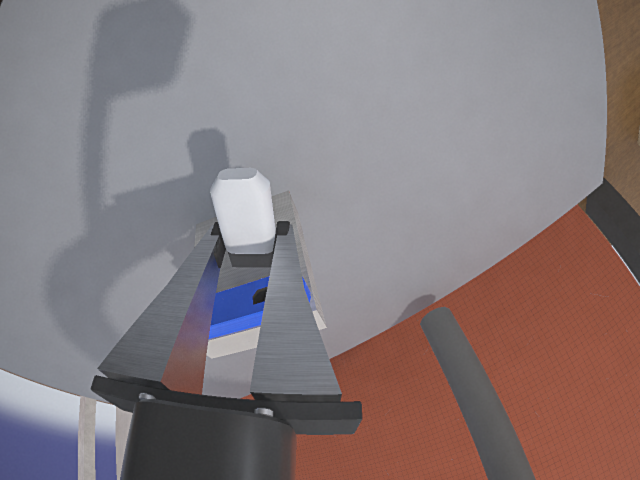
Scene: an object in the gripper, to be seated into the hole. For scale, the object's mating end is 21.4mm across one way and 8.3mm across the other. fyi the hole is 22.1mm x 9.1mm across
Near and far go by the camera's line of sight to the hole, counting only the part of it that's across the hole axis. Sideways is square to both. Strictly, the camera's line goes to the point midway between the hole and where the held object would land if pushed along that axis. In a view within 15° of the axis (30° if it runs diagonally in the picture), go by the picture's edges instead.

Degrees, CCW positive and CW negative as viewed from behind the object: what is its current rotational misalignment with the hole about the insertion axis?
-12°
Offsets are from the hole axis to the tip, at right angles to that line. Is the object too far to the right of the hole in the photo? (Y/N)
Y
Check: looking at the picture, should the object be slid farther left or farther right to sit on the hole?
Farther left
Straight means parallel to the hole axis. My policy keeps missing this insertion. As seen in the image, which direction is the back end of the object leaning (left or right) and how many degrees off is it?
Right, 15 degrees
